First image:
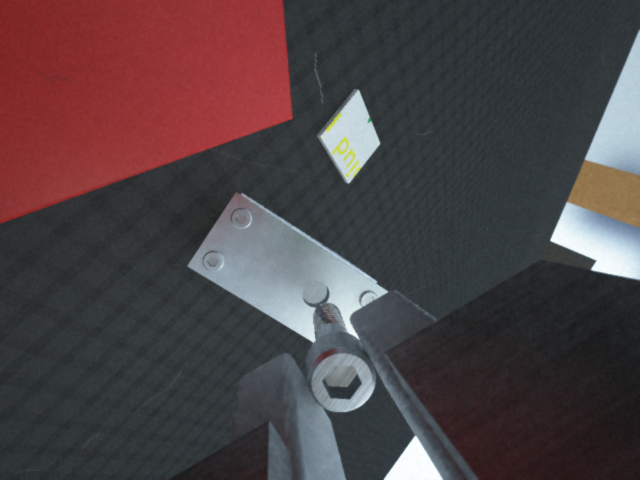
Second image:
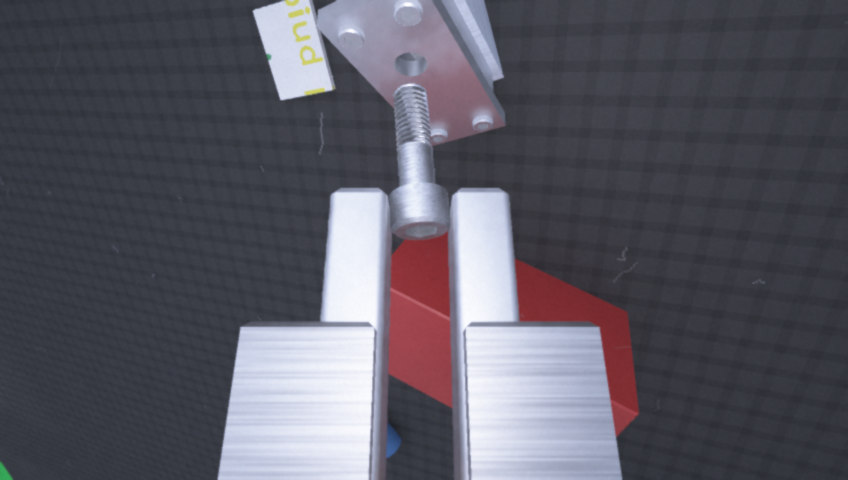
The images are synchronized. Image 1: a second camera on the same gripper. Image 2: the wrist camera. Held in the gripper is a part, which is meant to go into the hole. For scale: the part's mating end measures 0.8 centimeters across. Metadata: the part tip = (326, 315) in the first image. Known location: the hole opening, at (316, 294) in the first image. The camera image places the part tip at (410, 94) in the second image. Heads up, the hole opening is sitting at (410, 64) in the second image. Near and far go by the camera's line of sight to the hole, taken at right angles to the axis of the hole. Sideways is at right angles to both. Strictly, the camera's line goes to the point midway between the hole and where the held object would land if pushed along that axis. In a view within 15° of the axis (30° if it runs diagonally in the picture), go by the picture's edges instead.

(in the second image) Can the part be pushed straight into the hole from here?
Not yet. Tilt the part's rear end 4 degrees left, pivoting on its tip. Move the part 4 mm away from the camera. Then push it straight in.
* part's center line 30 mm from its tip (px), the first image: (339, 370)
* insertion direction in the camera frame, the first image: [-0.12, -0.08, 0.99]
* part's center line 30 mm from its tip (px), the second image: (419, 212)
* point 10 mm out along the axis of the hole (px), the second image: (410, 98)
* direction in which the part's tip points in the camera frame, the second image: [-0.08, -0.93, 0.35]
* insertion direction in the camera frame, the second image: [0.00, -0.94, 0.35]
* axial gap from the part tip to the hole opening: 12 mm
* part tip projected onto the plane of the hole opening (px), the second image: (410, 54)
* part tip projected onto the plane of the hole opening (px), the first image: (321, 304)

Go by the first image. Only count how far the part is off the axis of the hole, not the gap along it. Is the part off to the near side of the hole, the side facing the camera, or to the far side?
far

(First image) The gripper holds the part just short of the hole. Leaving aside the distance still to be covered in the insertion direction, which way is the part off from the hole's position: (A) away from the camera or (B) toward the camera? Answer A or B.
A
